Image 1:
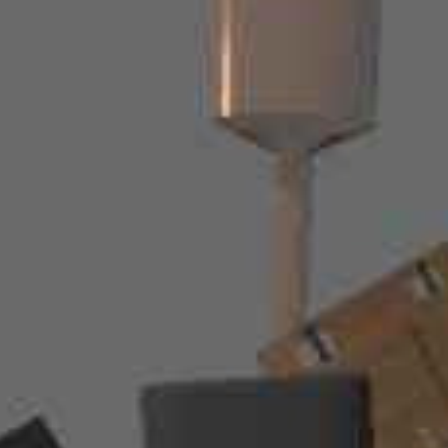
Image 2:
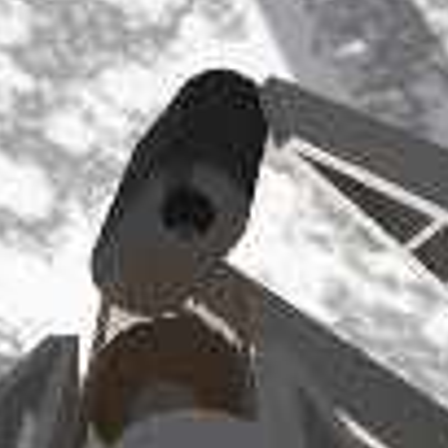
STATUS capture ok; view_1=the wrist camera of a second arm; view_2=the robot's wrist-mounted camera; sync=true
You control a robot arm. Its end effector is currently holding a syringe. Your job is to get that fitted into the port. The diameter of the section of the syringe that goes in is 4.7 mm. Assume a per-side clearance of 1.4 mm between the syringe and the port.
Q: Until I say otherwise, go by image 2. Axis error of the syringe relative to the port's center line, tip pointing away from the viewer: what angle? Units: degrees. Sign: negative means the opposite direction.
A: 3.5
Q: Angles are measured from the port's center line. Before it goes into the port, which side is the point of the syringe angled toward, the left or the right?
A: It's angled toward the left.
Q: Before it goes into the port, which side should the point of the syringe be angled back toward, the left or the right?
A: It should be angled back toward the right.
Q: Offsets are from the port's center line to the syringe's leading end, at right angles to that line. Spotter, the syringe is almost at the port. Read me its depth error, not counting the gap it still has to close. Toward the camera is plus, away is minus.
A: -1.4 mm
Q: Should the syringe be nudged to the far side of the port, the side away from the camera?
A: No
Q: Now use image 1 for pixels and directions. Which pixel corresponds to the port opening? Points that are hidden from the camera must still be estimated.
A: (300, 374)
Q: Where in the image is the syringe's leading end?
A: (288, 338)
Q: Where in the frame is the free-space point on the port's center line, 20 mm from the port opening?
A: (289, 198)
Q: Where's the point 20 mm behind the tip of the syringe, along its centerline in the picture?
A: (293, 157)
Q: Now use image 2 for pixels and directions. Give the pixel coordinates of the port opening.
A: (187, 213)
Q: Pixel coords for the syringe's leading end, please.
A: (183, 236)
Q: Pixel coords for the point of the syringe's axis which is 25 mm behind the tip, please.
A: (175, 319)
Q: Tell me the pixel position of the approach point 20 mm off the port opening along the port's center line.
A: (167, 280)
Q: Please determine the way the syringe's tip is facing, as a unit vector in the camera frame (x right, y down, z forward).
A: [0.03, -0.51, 0.86]
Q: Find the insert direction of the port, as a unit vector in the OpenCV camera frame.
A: [0.13, -0.54, 0.83]
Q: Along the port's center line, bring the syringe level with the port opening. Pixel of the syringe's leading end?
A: (187, 223)
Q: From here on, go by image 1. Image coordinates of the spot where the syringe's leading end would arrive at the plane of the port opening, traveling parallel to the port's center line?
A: (291, 375)
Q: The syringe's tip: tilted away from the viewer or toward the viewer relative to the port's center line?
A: away
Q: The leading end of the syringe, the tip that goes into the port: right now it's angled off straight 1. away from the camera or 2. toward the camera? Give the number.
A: 1
